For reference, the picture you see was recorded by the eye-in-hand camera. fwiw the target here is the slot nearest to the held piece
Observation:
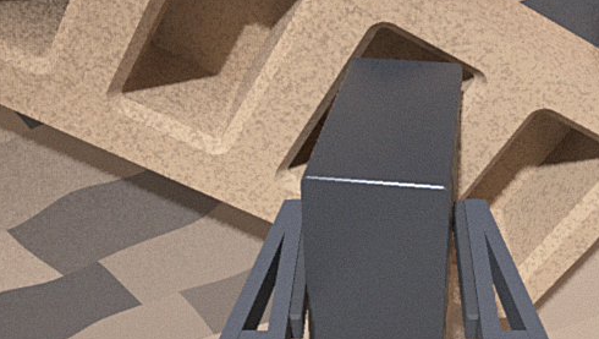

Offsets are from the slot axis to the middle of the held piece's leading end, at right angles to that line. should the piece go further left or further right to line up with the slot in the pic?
further left
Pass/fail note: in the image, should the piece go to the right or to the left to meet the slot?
To the left
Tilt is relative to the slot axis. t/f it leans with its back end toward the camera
true
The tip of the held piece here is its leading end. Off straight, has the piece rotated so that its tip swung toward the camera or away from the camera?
Away from the camera
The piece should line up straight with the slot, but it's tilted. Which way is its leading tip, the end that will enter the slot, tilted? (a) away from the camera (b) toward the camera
a
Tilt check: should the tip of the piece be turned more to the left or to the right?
left
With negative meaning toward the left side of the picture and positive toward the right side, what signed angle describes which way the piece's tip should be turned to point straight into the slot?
-7.3°
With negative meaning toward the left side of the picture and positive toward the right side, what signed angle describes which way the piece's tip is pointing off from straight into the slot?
+7.3°
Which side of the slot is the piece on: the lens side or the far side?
the far side
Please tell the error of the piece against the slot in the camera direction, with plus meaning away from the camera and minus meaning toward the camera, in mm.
+2.1 mm
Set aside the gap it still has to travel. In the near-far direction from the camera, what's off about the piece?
It's too far from the camera.
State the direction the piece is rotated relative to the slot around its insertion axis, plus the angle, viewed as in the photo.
counterclockwise, 30.9°
